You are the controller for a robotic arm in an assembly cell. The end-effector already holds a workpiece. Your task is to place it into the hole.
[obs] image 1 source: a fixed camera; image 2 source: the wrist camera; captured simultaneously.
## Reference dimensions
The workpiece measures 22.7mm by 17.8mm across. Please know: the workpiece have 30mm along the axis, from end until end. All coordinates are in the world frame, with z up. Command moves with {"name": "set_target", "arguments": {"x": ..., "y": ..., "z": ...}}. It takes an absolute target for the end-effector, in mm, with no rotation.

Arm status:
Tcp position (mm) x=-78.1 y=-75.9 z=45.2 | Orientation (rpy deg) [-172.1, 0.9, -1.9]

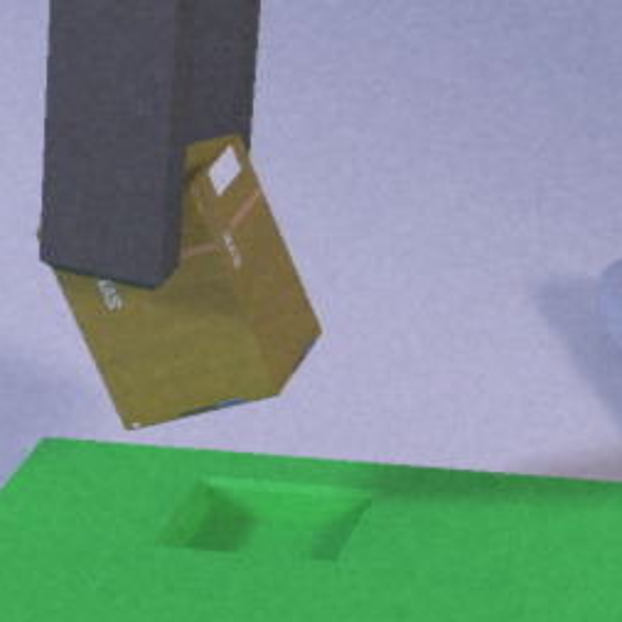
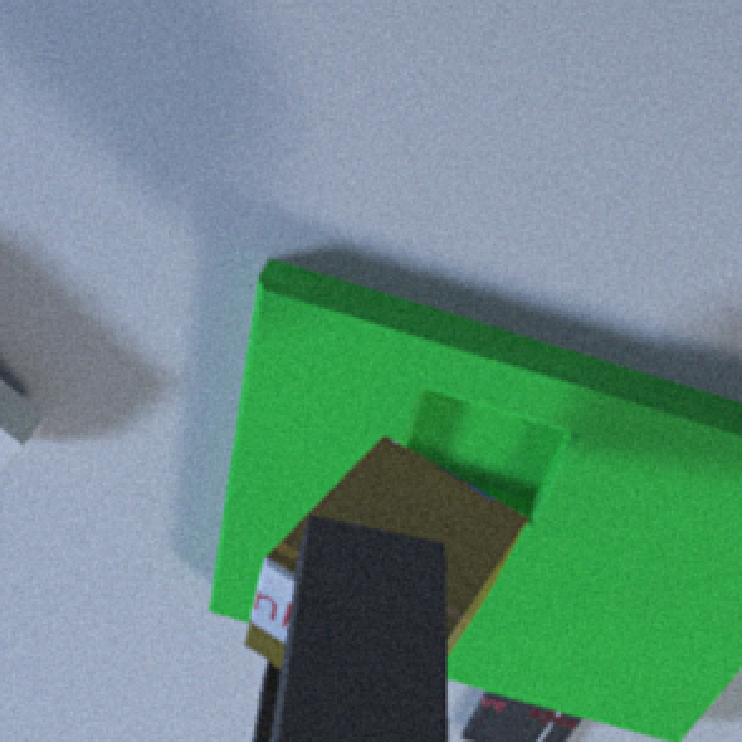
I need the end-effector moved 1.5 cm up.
{"name": "set_target", "arguments": {"x": -78.1, "y": -75.9, "z": 60.2}}

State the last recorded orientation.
[-172.1, 0.9, -1.9]
